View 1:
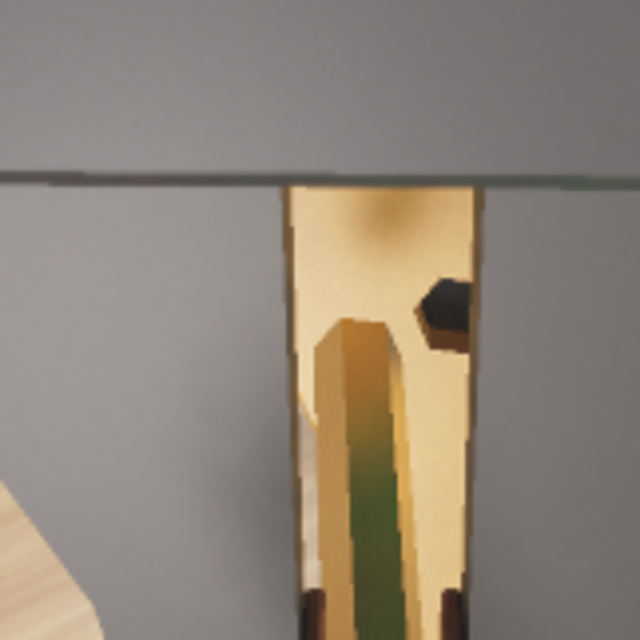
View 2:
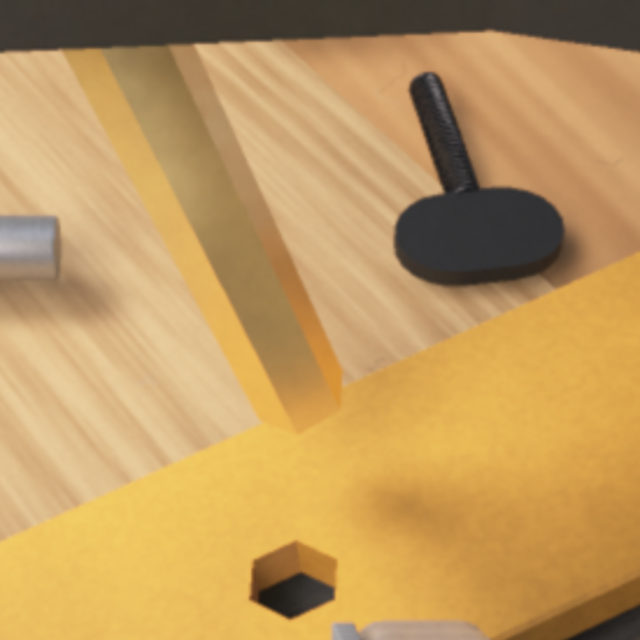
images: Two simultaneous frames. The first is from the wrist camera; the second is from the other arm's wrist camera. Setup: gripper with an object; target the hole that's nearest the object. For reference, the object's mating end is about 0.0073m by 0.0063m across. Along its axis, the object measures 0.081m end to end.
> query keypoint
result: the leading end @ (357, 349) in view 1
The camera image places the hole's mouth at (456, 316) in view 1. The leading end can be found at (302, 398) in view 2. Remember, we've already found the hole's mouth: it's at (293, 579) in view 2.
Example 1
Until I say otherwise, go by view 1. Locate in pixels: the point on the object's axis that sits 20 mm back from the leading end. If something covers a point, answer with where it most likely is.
(366, 513)
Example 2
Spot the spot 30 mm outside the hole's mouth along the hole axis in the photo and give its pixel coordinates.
(462, 486)
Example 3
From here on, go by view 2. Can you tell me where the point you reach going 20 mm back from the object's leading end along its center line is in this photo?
(220, 231)
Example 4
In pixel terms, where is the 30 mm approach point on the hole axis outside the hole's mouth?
(251, 321)
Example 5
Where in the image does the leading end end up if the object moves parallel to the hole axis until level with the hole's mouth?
(315, 493)
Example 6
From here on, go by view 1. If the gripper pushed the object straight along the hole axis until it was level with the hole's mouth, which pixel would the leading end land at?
(361, 288)
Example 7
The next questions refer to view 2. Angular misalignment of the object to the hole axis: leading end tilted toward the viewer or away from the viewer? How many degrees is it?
2.7° away
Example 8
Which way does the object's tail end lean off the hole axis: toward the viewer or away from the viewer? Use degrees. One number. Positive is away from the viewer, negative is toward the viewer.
-2.7
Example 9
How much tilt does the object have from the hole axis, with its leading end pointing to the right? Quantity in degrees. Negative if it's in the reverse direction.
11.4
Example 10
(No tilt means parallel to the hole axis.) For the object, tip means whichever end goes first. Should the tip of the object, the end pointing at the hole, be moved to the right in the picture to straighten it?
No
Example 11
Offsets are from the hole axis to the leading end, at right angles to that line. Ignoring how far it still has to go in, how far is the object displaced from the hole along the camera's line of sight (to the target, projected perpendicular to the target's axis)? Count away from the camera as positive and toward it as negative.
+8.2 mm
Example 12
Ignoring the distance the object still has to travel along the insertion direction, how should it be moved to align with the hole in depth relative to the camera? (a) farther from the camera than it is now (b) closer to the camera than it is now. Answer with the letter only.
b
